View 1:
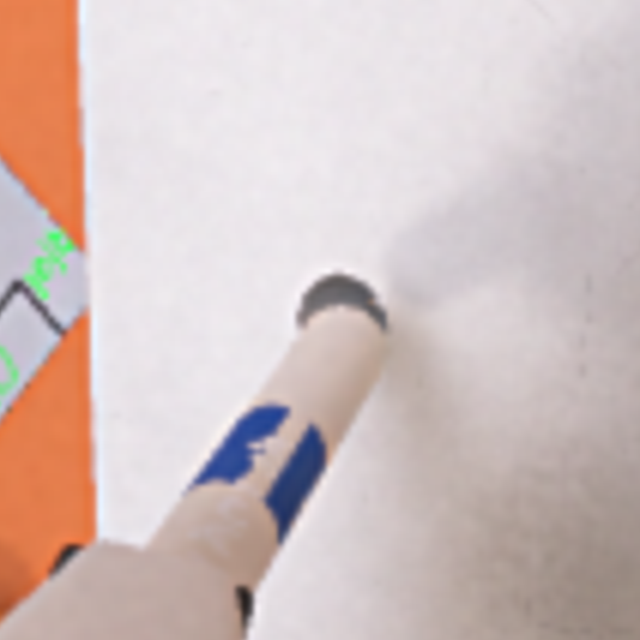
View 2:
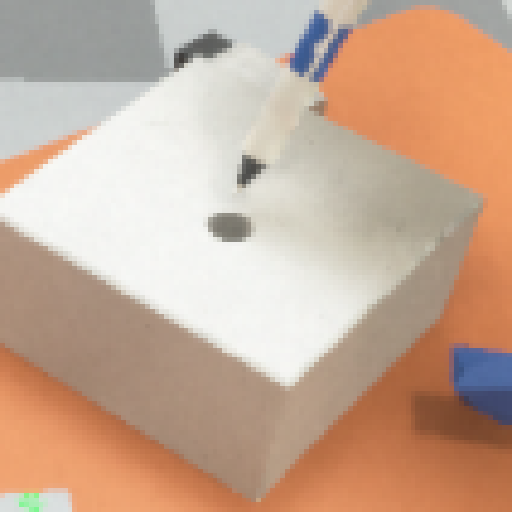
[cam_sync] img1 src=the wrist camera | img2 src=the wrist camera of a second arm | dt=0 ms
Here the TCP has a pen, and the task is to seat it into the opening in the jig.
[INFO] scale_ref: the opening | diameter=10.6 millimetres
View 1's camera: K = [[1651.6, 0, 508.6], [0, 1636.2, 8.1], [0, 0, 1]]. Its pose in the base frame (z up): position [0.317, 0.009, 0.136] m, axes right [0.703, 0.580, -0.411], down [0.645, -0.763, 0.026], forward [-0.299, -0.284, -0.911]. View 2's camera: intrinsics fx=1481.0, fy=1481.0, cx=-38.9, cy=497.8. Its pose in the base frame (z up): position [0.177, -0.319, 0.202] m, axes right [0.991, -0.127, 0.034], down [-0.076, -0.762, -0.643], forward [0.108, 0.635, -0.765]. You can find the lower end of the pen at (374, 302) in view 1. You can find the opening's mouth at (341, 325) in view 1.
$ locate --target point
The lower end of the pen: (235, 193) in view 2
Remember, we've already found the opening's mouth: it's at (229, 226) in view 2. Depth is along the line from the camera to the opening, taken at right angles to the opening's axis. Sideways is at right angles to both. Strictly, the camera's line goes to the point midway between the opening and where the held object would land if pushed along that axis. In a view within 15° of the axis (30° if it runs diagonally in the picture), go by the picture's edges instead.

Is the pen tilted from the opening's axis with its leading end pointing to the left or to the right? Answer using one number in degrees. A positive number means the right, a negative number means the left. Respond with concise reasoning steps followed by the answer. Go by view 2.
Leading end at (235, 193)
30 mm back along its center line: (300, 78)
If it were straight, that would be at (261, 77)
The difference has a component of 39.4 px to the right
At about 4.87 px/mm, that's 39.4 / 4.87 = 8.1 mm
Its back end leans asin(8.1 / 30) = 16° that way, so its leading end points to the left
Answer: -16
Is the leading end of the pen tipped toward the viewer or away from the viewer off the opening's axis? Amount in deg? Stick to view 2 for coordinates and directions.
toward, 9°
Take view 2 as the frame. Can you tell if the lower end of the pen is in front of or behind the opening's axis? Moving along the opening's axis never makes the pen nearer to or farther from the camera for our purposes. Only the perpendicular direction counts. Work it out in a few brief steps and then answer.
View 2: leading end at (235, 193), opening at (229, 226)
View 1: leading end at (374, 302), opening at (341, 325)
Let g be the gap along the axis, d the offset away from view 2's camera, and s the offset to the right in view 2
s ≈ -0.3 mm
In view 2 it looks 7.3 mm out along the axis: 0.78 g + 0.62 d = 7.3
In view 1 it looks -3.7 mm out along the axis: 0.54 g - 0.84 d - 0.07 s = -3.7
Solving: g = 3.9 mm, d = 6.9 mm
Answer: behind
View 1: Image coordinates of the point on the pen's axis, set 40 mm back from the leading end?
(245, 501)
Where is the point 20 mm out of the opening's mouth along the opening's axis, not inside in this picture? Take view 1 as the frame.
(229, 369)
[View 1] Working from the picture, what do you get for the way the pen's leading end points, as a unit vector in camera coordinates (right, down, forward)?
[0.16, -0.20, 0.97]
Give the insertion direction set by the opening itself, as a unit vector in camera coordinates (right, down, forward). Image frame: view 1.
[0.41, -0.03, 0.91]
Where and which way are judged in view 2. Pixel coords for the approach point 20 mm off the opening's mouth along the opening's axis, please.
(246, 152)
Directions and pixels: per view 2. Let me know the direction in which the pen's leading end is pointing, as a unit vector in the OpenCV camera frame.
[-0.33, 0.66, 0.67]
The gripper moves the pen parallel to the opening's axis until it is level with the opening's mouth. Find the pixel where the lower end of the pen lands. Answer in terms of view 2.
(232, 207)
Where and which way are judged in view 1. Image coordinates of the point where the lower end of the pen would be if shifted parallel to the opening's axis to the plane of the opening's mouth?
(393, 295)
